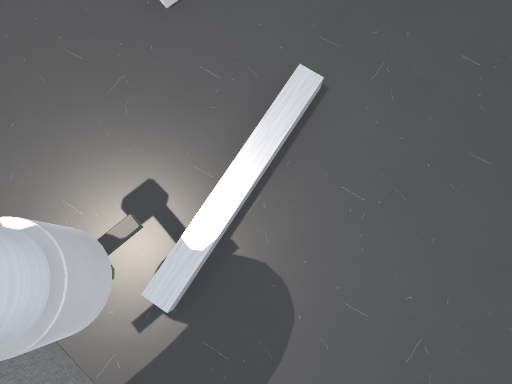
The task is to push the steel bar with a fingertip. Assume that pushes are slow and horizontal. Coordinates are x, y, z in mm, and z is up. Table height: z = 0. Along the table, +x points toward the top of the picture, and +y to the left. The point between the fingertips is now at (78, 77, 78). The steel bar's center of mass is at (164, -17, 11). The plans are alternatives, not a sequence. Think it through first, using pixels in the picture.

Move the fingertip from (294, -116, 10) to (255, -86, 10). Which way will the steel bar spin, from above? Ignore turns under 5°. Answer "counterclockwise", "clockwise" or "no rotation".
Center of mass: (238, 182)
Path: (336, 58) to (308, 94)
The line of the push goes through the center of mass.
That leaves almost no lever to turn it.
Answer: no rotation

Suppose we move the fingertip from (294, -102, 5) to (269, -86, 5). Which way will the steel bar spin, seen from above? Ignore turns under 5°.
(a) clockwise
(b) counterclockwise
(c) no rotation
Center of mass: (238, 182)
Path: (321, 61) to (306, 83)
The line of the push goes through the center of mass.
That leaves almost no lever to turn it.
Answer: c
